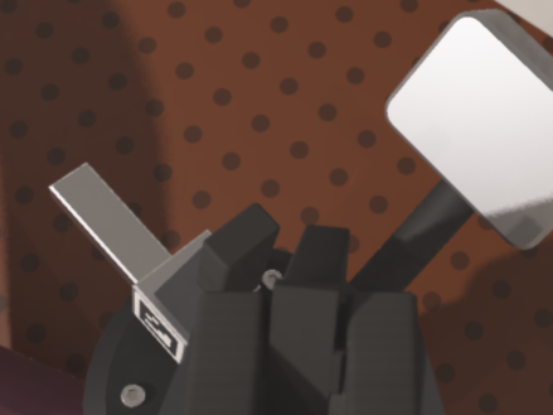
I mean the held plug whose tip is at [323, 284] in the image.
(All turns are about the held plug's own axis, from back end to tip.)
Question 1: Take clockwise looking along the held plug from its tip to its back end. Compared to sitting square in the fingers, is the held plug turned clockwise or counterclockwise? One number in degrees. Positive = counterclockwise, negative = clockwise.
5
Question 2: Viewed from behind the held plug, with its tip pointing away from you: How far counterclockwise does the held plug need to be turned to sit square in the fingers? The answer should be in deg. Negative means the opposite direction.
5
